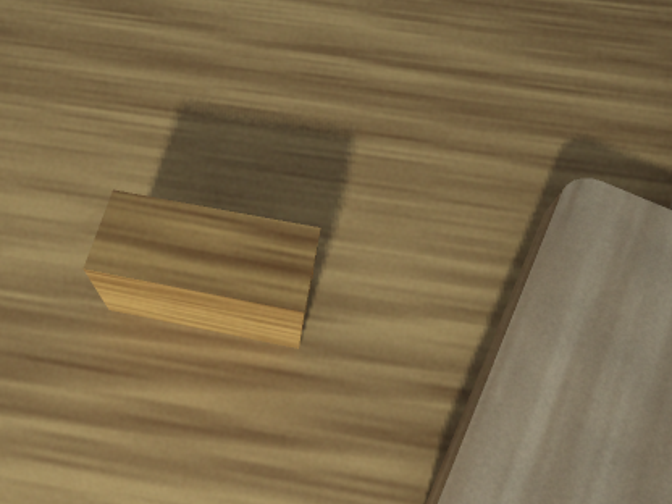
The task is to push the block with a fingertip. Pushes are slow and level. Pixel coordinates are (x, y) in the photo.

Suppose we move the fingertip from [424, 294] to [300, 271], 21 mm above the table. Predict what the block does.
It slides along with almost no turn.
